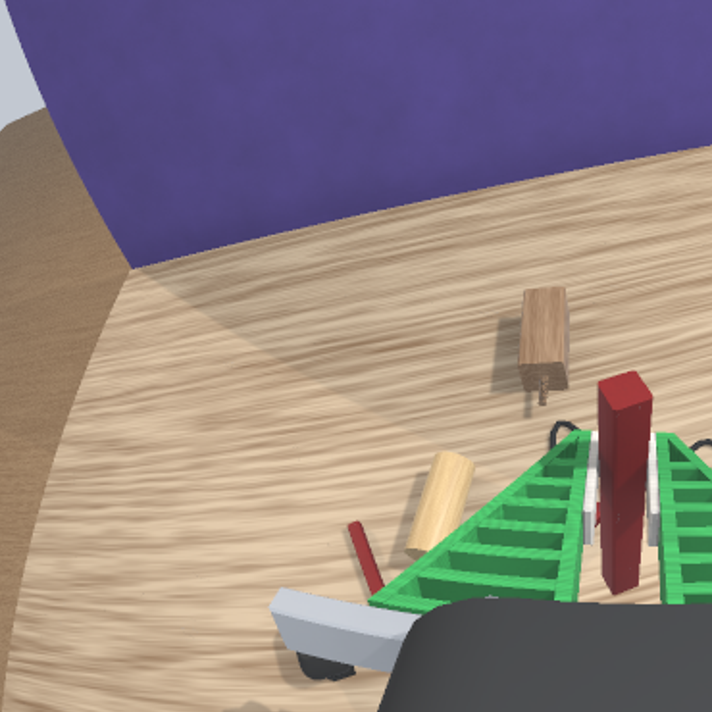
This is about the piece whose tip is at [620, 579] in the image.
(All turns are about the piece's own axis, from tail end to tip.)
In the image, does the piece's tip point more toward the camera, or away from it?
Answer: away
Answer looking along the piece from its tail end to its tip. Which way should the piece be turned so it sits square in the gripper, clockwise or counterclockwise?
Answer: clockwise
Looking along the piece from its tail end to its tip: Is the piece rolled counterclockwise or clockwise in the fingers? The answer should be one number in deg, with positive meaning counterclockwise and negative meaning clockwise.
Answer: +26.7
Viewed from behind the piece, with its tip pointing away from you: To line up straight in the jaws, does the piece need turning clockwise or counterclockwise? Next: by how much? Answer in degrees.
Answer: clockwise, 26.7°
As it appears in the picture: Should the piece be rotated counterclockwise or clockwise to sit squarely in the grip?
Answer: clockwise
